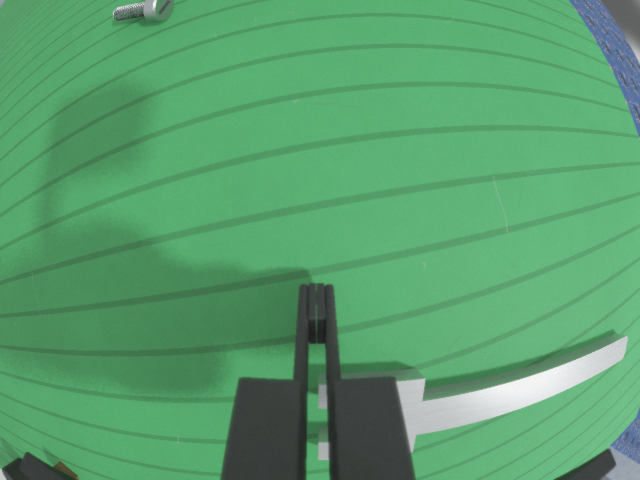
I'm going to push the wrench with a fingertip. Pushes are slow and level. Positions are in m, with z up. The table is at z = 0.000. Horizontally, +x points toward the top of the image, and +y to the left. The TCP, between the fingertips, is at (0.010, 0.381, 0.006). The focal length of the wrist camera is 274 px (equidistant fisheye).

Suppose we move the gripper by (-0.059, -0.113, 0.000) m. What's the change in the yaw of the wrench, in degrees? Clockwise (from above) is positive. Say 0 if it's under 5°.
0

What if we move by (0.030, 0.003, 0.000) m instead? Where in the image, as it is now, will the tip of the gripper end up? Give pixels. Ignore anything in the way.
(307, 210)
